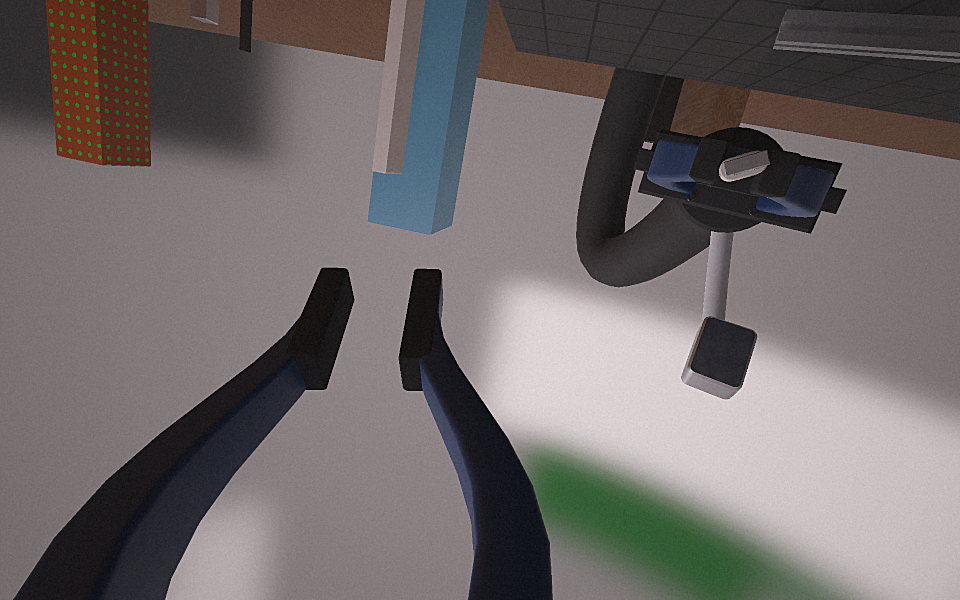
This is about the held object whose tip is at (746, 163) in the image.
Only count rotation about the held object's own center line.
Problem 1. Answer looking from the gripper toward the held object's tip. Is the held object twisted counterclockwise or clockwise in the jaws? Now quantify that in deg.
clockwise, 30.0 deg
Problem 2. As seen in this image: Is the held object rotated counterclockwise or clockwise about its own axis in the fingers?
counterclockwise
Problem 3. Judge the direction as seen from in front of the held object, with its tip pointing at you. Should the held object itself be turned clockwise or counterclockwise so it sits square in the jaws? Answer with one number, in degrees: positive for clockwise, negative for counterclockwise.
30.0
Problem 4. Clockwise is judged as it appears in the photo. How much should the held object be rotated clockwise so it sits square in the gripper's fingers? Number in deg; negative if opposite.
30.0
